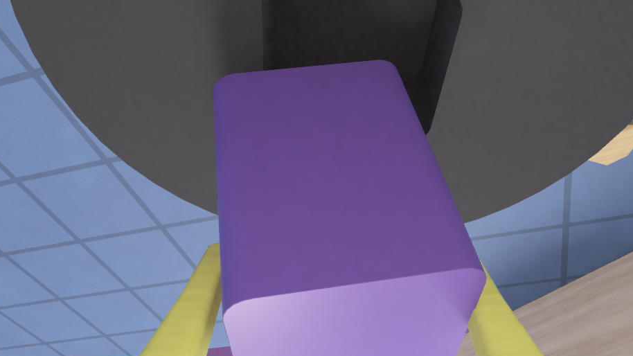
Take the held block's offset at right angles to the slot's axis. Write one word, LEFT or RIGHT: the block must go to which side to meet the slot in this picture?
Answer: RIGHT

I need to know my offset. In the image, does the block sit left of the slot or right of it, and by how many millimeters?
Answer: Left of it, 11.6 mm

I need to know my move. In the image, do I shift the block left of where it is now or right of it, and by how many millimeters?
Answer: Right of it, 11.6 mm

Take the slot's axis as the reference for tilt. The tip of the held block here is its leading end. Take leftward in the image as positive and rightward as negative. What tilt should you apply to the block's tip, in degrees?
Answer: -11.1°

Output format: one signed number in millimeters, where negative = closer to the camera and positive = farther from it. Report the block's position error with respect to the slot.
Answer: 16.7

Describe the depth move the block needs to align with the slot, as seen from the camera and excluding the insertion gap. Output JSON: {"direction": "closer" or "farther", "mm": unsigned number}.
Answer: {"direction": "closer", "mm": 16.7}

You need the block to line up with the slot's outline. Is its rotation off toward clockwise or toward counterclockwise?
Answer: It's off toward counterclockwise.

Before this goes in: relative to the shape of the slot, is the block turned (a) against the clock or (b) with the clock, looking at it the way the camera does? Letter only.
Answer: a
